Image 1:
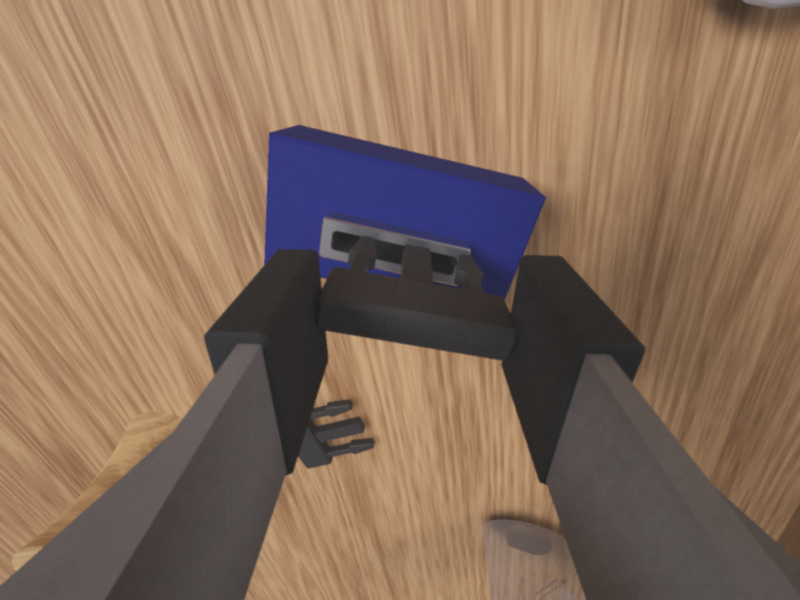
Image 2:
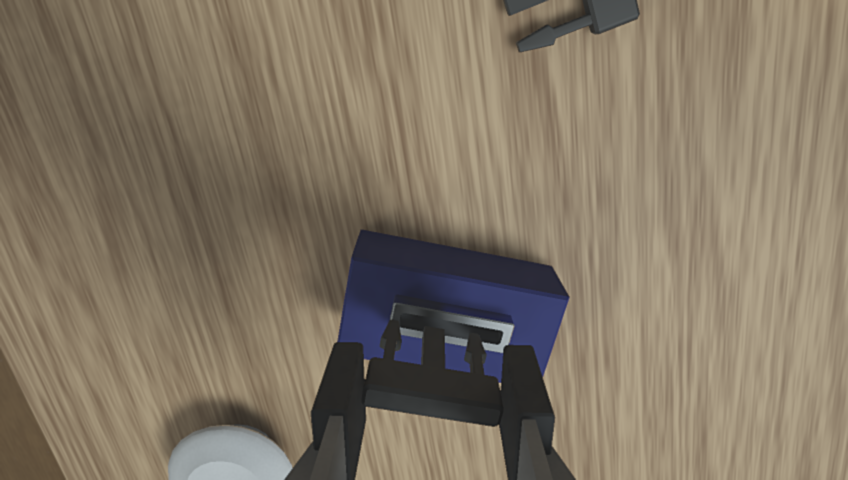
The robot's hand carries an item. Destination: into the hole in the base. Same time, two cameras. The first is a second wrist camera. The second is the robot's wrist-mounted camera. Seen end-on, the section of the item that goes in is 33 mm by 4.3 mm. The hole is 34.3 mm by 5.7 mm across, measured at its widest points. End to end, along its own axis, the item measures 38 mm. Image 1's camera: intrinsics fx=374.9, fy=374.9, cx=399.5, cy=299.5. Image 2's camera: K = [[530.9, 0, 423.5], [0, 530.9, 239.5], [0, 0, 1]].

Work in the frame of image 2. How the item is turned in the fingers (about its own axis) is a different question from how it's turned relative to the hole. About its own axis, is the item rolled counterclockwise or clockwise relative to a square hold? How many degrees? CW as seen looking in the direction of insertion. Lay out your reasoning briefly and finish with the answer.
Across its leading end, its midline runs from (388, 325) to (478, 339)
Square in the fingers, that would run from (387, 331) to (479, 333)
So it's rolled about 10° clockwise
Final answer: Clockwise, 10 degrees
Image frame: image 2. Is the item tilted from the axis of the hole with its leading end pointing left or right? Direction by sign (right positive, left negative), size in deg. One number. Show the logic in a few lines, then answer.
Leading end at (433, 332)
30 mm back along its center line: (432, 389)
If it were straight, that would be at (435, 388)
The difference has a component of 2.4 px left
At about 3.66 px/mm, that's 2.4 / 3.66 = 0.7 mm
Its rear end leans asin(0.7 / 30) = 1° that way, so its leading end points right
Final answer: 1
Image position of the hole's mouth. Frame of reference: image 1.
(393, 253)
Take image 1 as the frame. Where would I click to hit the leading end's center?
(415, 253)
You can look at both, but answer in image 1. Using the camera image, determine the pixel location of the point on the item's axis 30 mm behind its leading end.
(416, 309)
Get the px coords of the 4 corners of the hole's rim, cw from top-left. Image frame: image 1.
(332, 229), (458, 257), (452, 276), (330, 249)
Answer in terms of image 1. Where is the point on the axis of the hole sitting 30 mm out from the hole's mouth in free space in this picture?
(384, 309)
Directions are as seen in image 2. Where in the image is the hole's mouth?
(451, 329)
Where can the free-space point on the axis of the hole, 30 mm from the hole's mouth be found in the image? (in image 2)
(456, 384)
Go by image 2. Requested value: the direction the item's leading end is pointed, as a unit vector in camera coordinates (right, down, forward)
[0.02, -0.35, 0.94]
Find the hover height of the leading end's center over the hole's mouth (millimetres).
1.0 mm
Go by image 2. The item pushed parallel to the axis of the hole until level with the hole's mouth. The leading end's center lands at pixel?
(433, 330)
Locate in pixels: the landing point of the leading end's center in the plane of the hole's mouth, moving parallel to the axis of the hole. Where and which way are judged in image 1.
(415, 251)
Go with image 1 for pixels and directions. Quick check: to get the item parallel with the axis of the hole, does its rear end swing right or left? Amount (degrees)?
Left, 1 degree
